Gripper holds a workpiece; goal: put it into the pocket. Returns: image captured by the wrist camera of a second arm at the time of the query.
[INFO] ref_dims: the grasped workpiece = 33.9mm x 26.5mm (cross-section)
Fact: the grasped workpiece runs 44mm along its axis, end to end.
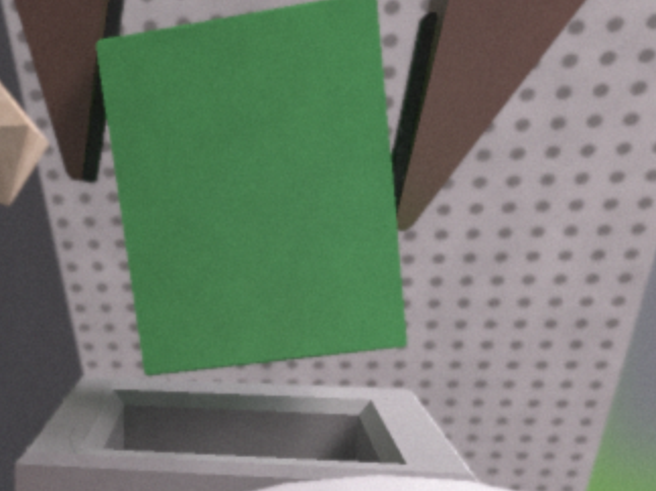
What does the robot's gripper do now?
Swing the workpiece's back end 8.8 degrees right, pivoting on its leading end. Move the workpiece 3.8 mm left and 7.2 mm towards the camera. Then guide it straight in.
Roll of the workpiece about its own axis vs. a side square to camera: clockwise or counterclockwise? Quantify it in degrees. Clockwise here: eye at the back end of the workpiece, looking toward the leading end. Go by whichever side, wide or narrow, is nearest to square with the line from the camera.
Counterclockwise, 0.3 degrees
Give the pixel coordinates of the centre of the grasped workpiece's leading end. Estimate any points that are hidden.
(269, 341)
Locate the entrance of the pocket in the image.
(239, 421)
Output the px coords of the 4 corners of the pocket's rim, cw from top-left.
(124, 392), (359, 402), (387, 458), (98, 444)
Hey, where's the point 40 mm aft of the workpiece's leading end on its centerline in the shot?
(236, 54)
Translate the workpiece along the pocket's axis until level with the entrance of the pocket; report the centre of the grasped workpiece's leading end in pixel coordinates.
(267, 409)
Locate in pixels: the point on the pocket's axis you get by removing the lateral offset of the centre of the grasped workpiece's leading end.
(242, 349)
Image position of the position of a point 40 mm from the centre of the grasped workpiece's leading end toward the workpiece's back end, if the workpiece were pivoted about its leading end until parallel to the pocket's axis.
(282, 51)
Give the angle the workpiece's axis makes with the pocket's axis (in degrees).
9.0 degrees
